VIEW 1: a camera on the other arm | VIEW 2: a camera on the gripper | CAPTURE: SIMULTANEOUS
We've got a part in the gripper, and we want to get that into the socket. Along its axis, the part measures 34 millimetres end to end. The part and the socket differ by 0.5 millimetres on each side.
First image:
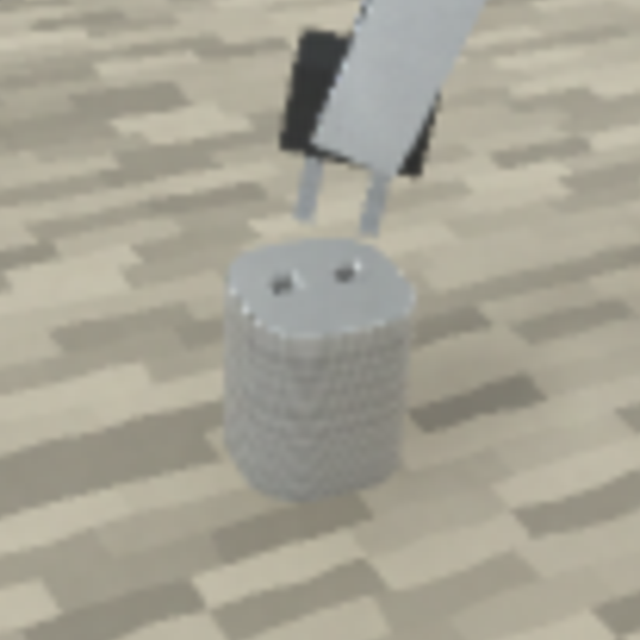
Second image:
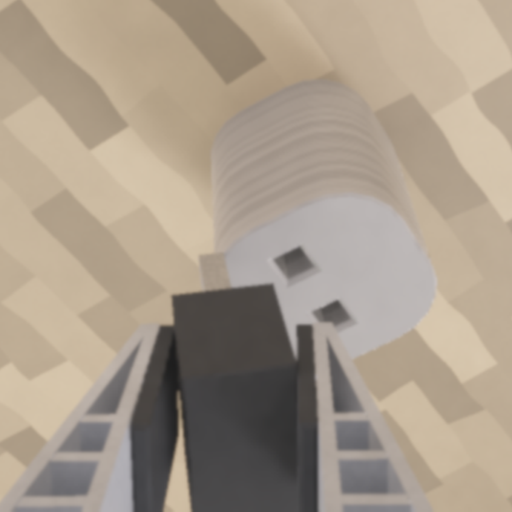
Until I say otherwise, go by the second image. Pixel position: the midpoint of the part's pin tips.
[213, 299]

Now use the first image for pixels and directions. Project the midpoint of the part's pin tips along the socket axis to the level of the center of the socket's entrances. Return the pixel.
[335, 235]

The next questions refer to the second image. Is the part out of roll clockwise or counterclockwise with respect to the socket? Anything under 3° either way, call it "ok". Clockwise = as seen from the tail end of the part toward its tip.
clockwise

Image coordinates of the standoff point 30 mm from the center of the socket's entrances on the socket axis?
[338, 449]

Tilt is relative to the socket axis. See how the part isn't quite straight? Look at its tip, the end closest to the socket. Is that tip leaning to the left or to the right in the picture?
Left

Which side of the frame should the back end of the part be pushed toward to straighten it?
Left

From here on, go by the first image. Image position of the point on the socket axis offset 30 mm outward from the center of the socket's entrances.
[324, 120]

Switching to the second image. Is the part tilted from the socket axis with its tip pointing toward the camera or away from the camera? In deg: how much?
away, 7°

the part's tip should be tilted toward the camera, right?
yes

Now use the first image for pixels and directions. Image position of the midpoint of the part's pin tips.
[336, 223]

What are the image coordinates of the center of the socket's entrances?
[316, 276]

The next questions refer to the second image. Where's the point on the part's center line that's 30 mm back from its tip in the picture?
[240, 435]

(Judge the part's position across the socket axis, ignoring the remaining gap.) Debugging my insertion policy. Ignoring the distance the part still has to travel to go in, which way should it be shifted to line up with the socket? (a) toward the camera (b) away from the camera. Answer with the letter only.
b

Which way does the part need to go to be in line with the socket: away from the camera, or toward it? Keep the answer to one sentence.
It needs to go away from the camera.

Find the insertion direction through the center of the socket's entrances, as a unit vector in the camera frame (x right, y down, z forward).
[-0.08, -0.48, 0.87]

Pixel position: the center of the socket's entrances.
[313, 292]

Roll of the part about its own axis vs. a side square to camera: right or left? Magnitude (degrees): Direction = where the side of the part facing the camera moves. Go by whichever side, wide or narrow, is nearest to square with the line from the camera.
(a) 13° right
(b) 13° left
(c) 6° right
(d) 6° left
c

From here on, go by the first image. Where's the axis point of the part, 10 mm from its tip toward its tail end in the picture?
[345, 178]

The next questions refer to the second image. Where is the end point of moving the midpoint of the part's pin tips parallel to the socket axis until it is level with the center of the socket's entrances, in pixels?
[213, 288]

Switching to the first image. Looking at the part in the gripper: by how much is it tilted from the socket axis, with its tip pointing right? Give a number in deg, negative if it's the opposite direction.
-7

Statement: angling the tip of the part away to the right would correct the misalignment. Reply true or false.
true

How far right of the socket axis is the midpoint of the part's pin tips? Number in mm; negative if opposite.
+2.9

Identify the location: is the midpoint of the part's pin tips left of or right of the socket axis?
right
